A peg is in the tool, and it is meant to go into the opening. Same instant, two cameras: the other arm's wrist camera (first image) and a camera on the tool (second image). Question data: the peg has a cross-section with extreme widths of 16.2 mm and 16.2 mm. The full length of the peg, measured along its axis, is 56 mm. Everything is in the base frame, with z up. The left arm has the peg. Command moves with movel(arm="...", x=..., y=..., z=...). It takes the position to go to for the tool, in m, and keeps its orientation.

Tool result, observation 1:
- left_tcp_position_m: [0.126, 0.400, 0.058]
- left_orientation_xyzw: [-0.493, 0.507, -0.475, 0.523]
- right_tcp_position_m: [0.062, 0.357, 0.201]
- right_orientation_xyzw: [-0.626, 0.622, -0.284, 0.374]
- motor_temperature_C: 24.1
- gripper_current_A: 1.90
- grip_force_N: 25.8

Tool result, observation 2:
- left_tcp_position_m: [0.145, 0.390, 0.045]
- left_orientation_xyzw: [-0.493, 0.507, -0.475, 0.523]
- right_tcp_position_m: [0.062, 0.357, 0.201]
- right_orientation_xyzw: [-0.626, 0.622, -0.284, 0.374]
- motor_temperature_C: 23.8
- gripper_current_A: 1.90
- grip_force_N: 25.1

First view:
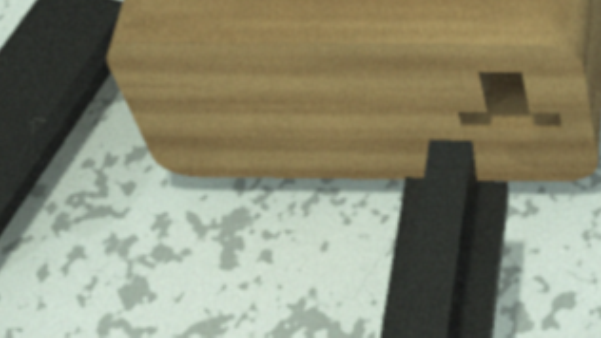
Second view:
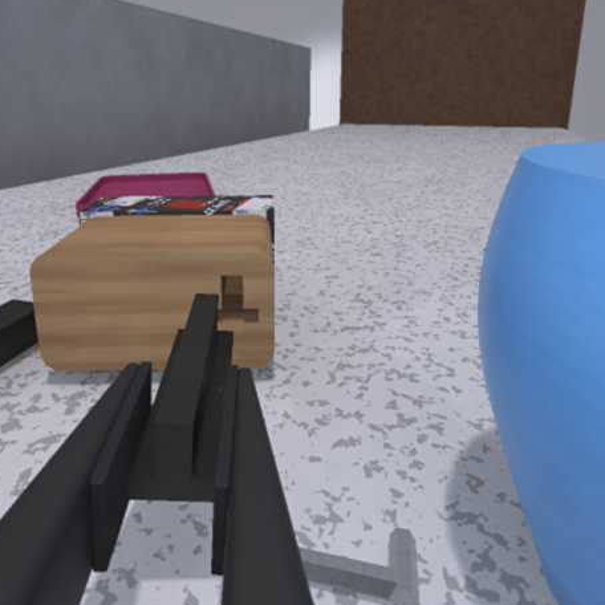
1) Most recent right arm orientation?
[-0.626, 0.622, -0.284, 0.374]
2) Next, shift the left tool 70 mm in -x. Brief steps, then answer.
Now at [0.145, 0.390, 0.045]
Move by [-0.070, 0.000, 0.000]
x: 0.145 - 0.070 = 0.075
y: 0.390 + 0.000 = 0.390
z: 0.045 + 0.000 = 0.045
Answer: movel(arm="left", x=0.075, y=0.390, z=0.045)
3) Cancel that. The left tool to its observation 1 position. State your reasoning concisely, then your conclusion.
Now at [0.145, 0.390, 0.045]
Move by [-0.019, 0.010, 0.013]
x: 0.145 - 0.019 = 0.126
y: 0.390 + 0.010 = 0.400
z: 0.045 + 0.013 = 0.058
Answer: movel(arm="left", x=0.126, y=0.400, z=0.058)
